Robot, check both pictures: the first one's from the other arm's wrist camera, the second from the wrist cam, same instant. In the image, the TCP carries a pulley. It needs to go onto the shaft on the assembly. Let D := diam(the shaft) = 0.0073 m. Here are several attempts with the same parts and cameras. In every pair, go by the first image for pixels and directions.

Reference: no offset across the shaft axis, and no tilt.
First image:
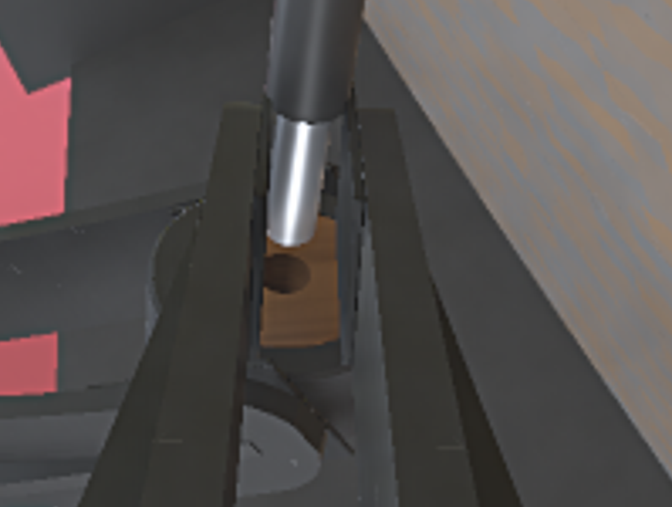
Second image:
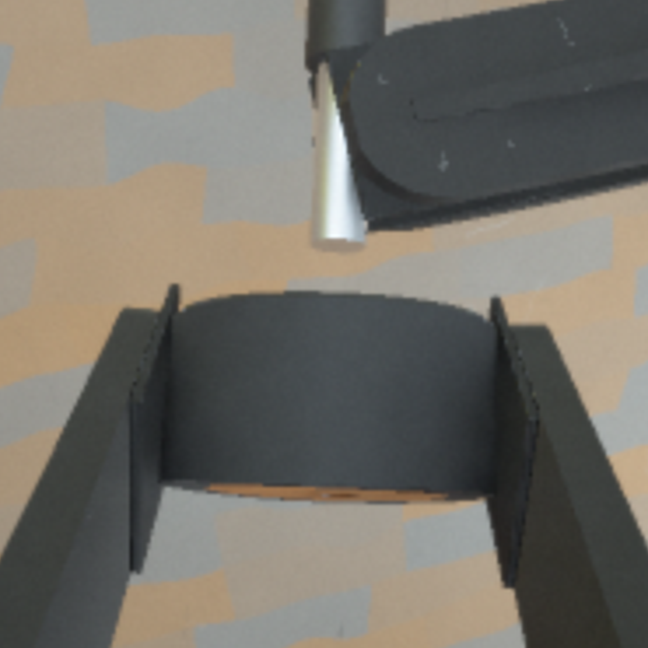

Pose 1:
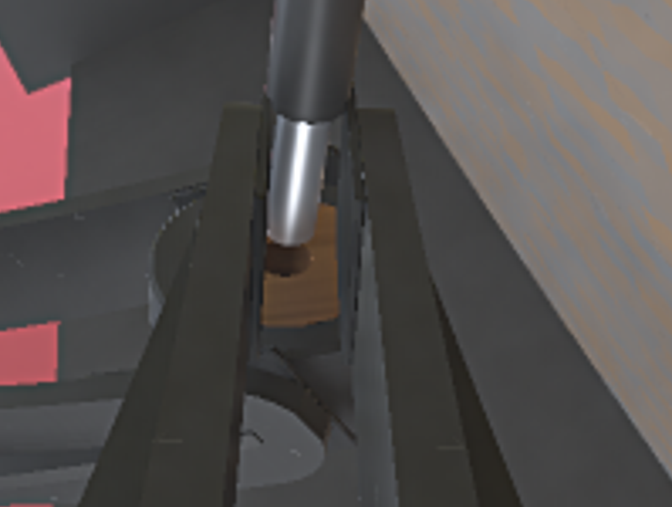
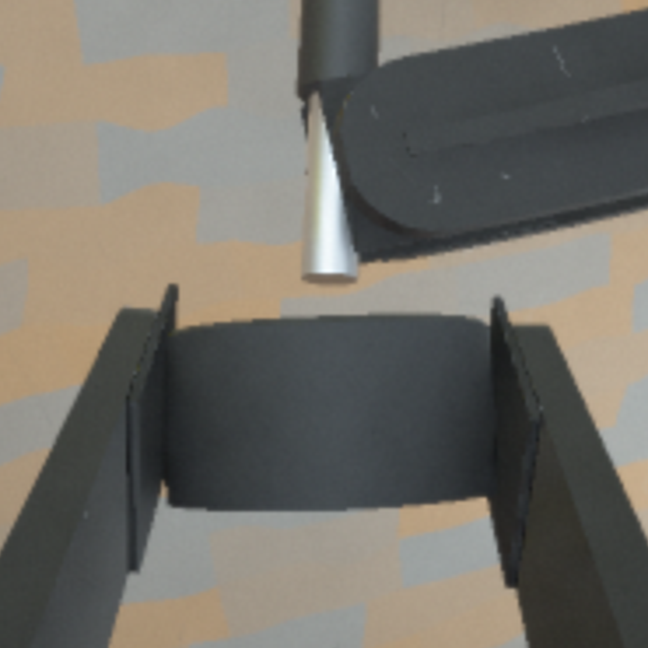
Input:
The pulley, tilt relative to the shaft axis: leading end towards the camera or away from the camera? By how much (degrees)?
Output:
5.3° away
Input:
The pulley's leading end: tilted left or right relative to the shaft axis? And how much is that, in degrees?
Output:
4.7° left

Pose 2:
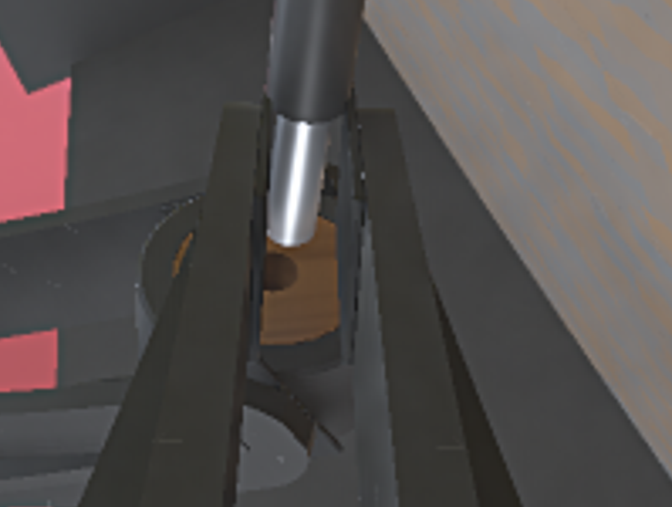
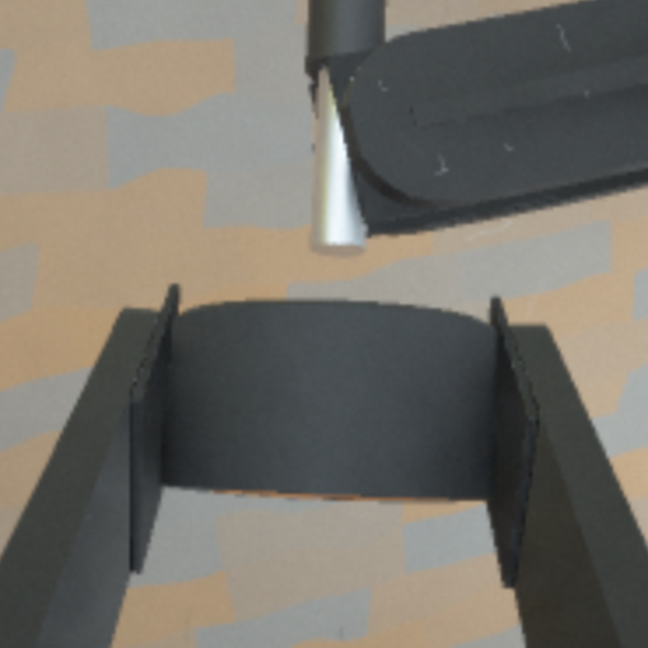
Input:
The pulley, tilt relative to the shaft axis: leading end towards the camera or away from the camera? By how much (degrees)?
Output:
0.2° away
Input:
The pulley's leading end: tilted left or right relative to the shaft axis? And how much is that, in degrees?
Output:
2.0° left

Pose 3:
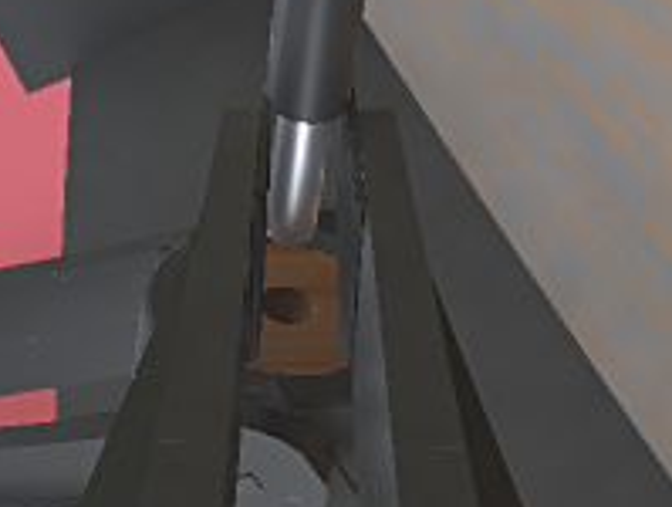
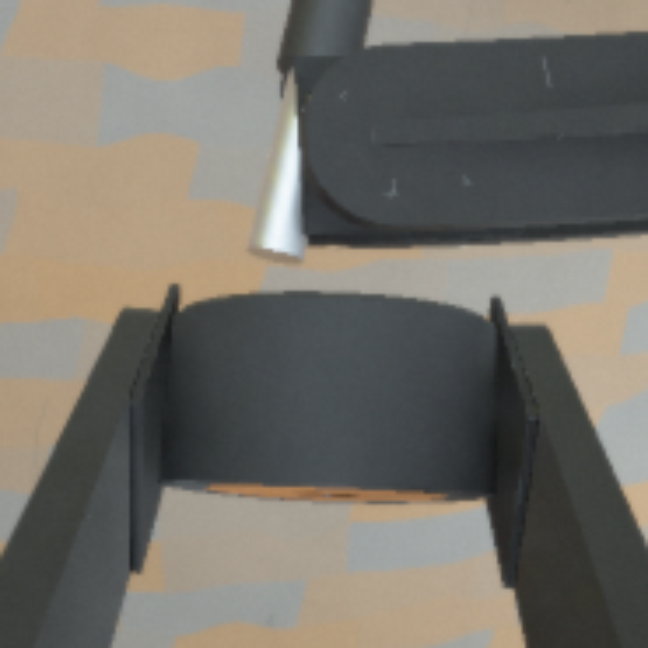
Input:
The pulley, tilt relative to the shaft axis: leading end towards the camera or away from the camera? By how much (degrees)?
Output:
8.8° away
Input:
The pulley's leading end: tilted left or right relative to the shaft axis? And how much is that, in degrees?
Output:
3.0° right

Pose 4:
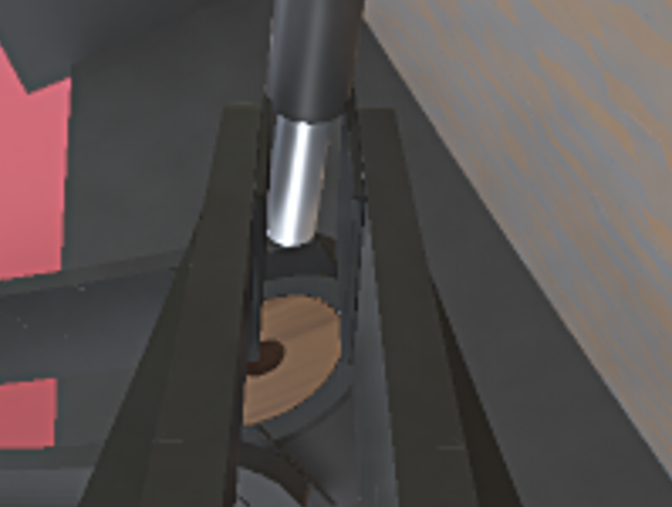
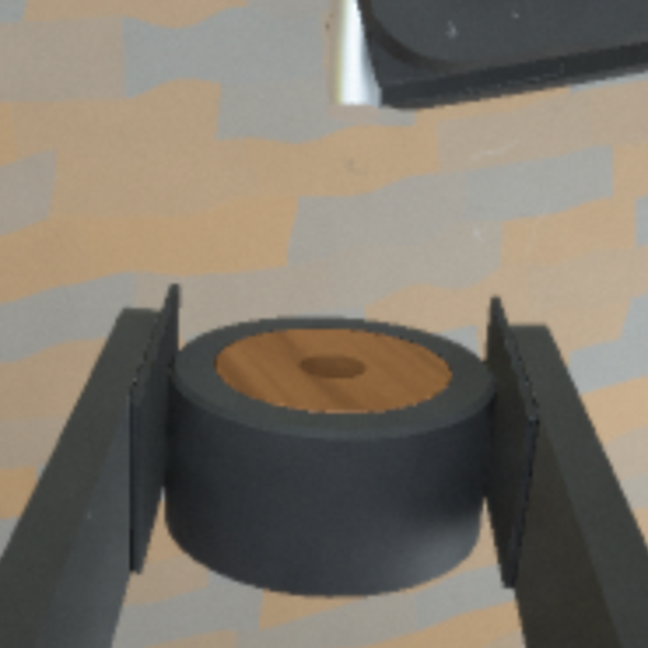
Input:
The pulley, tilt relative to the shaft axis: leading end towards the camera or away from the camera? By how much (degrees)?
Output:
4.1° away
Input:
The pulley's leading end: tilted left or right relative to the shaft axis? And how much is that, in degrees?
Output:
30.4° left
